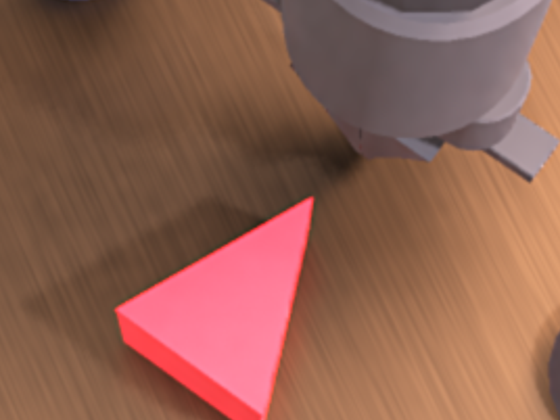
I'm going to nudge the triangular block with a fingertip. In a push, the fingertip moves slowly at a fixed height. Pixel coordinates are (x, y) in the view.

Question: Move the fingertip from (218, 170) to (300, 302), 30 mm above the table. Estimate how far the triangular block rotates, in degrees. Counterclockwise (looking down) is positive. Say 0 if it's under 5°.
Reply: -50
